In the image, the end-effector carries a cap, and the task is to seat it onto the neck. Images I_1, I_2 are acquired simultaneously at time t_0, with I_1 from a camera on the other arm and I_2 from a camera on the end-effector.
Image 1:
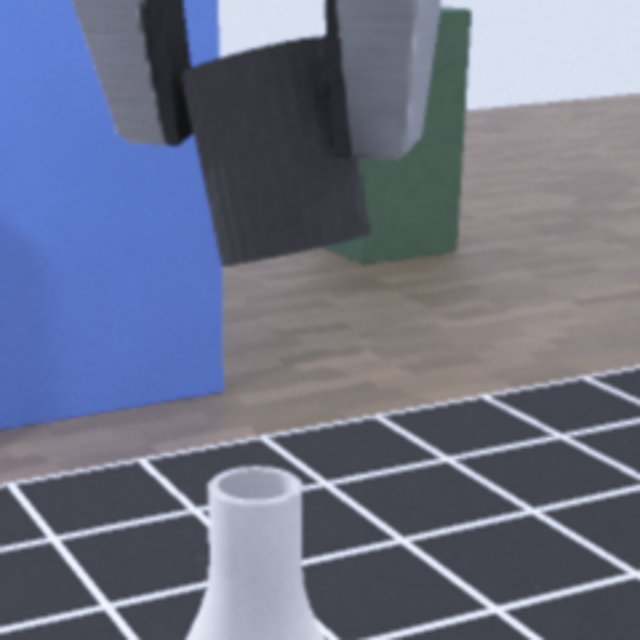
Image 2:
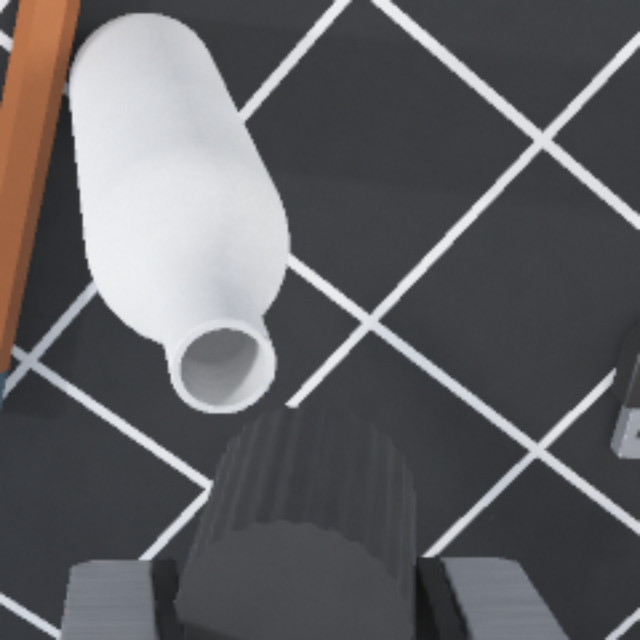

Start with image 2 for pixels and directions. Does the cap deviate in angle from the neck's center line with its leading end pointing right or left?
right
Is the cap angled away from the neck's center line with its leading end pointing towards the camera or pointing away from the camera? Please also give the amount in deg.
10 deg away
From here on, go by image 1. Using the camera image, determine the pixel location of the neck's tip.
[255, 484]
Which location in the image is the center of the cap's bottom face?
[295, 250]
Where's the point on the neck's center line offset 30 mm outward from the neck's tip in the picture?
[255, 244]
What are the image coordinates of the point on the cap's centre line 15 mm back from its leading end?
[269, 117]
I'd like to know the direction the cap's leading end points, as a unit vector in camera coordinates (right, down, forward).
[0.22, 0.95, 0.20]
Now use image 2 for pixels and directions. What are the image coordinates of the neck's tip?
[223, 367]
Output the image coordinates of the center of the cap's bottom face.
[313, 495]
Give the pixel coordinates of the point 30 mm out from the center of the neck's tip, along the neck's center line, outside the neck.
[268, 524]
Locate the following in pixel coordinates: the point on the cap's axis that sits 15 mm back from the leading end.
[299, 581]
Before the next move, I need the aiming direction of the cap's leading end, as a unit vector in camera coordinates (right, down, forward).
[0.21, -0.27, 0.94]
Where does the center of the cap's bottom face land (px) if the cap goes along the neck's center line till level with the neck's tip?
[261, 347]
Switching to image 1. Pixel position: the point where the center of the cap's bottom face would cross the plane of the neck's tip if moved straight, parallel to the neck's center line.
[293, 483]
